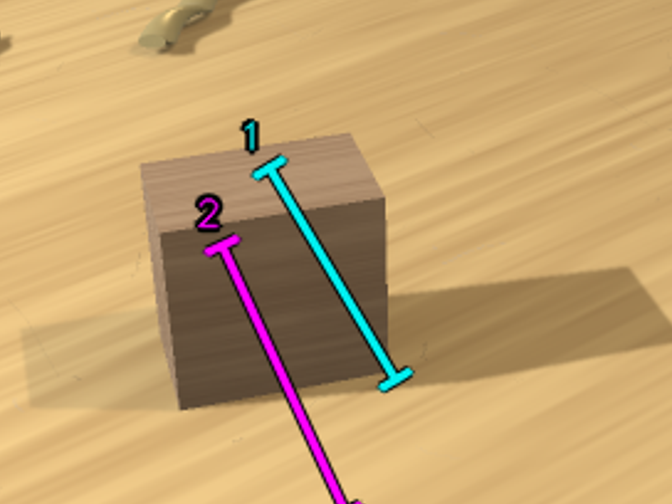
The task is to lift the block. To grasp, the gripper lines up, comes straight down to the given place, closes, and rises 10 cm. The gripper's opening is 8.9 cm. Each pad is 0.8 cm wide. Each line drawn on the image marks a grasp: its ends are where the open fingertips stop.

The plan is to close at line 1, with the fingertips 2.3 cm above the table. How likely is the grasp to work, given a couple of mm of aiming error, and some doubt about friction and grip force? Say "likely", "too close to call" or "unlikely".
likely
